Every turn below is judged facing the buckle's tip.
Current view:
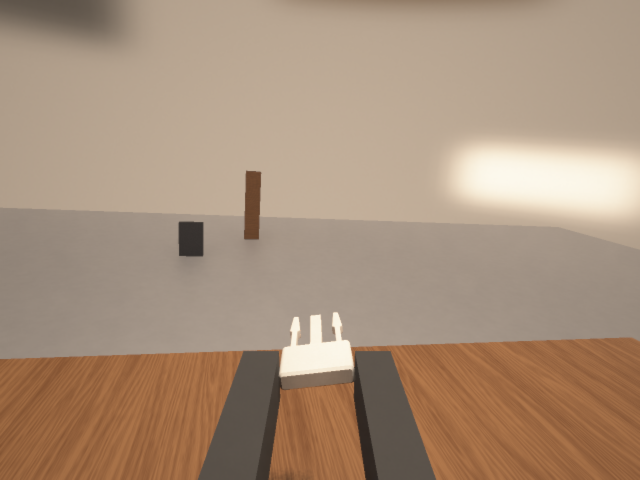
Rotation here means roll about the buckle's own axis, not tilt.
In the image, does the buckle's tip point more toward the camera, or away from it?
Away

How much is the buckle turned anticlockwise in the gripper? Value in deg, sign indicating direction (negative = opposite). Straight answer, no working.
-7.0
